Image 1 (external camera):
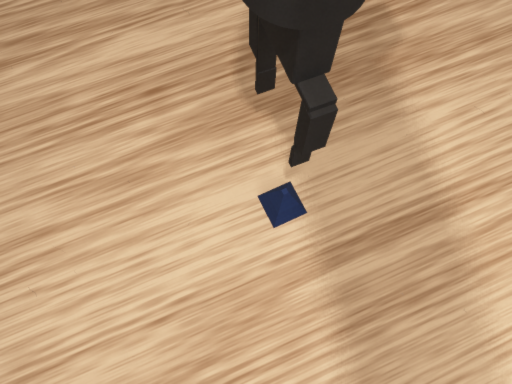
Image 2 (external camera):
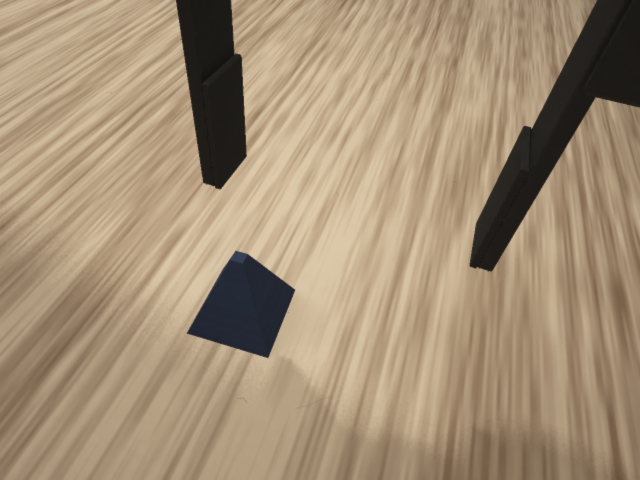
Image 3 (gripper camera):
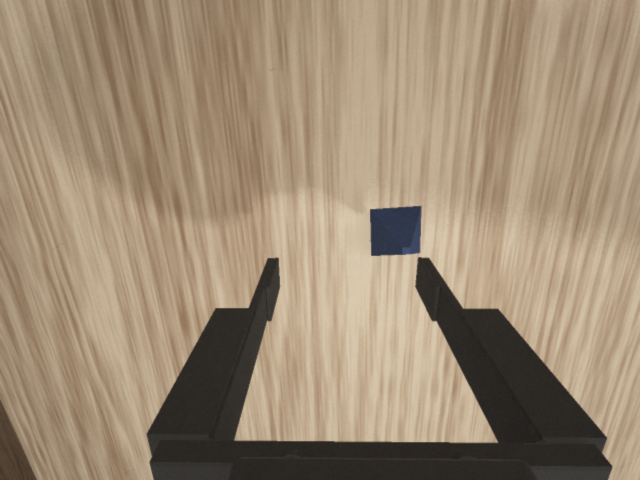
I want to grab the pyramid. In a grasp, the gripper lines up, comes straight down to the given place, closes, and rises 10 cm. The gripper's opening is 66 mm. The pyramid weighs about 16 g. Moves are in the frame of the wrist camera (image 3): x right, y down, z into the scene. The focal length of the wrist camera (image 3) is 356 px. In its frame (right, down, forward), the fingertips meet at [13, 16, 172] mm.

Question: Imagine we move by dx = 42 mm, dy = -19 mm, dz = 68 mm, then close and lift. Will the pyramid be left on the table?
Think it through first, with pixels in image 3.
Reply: Open fingertips: [353, 234] and [451, 234]
Their height above the table: 15 mm
Way in: clear.
The fingers overlap it by 22 mm from their tips.
Width at the pads: 23 mm
Once gripped, the pads press on it about 25° from head-on.
Weight: about 16 g
Center of mass: [398, 236], 3 mm horizontally from the middle of where it's gripped
The pads can hold that.
Answer: No

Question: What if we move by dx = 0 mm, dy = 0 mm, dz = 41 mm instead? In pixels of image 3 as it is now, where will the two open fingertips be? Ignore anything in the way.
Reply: [287, 266] and [397, 265]

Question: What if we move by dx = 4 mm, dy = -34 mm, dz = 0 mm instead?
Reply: [287, 202] and [424, 202]

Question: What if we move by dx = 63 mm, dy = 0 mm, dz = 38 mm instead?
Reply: [392, 266] and [505, 266]

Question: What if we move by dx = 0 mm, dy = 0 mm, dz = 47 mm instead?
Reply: [288, 265] and [395, 265]
